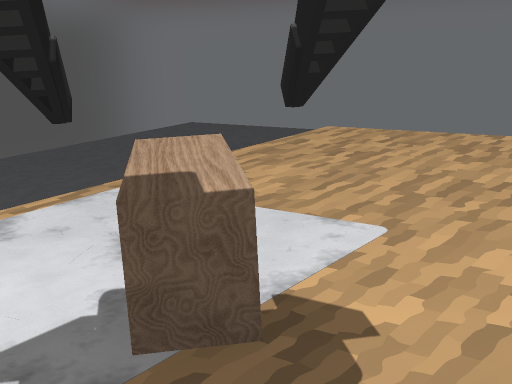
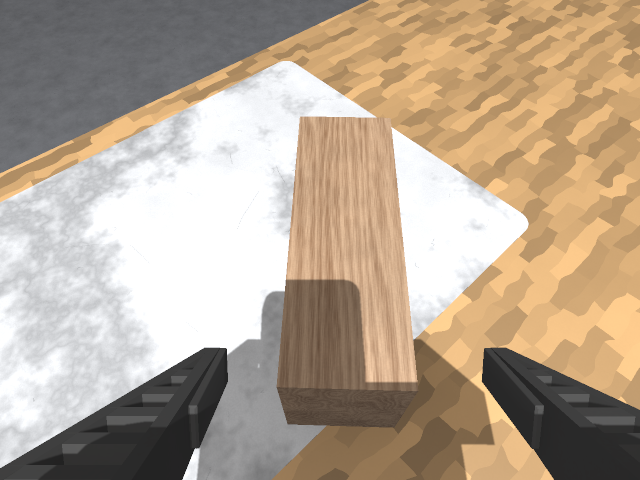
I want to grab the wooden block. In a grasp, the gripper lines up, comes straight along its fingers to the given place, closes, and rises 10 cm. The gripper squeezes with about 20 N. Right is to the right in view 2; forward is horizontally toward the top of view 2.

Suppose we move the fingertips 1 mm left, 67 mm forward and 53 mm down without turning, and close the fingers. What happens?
It's held firmly, and lifts cleanly.
